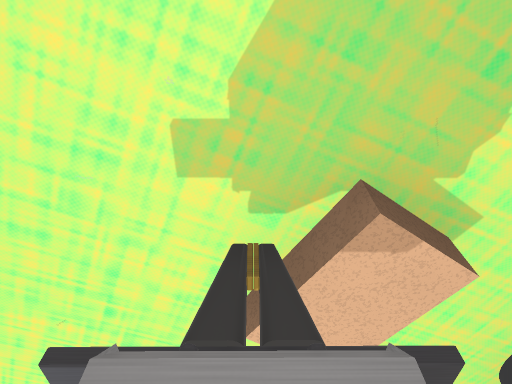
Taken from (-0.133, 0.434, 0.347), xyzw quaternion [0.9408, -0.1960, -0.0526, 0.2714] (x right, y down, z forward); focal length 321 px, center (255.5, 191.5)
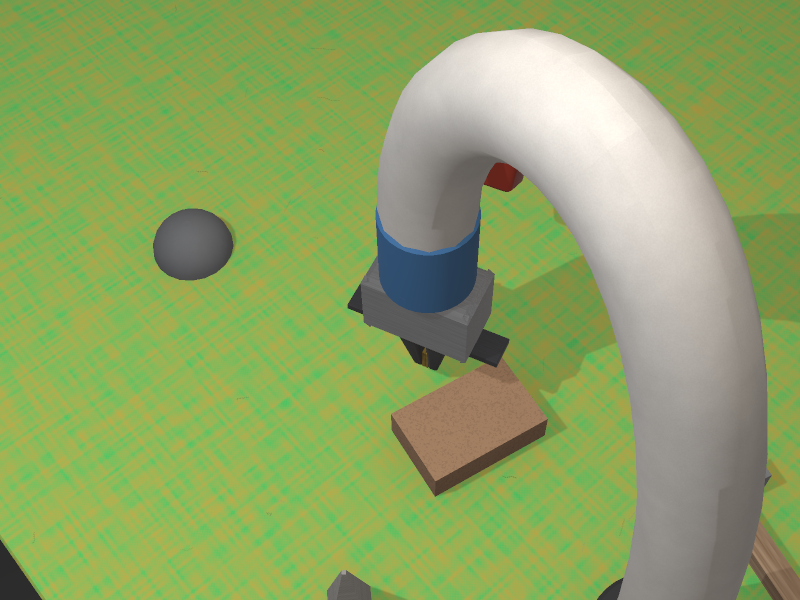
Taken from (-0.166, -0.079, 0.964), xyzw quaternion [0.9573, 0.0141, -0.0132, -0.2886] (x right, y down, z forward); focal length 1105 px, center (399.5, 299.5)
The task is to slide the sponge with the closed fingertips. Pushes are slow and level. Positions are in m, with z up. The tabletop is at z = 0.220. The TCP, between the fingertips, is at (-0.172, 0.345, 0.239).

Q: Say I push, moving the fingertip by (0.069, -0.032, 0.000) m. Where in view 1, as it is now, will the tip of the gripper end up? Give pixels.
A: (422, 250)

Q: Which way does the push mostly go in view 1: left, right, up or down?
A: right

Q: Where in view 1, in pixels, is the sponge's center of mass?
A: (346, 287)

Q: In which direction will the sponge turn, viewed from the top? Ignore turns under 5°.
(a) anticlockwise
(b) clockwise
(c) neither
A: b

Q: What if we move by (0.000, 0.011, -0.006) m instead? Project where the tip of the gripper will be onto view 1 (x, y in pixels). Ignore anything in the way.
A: (243, 222)

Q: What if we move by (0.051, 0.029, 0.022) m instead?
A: (363, 182)
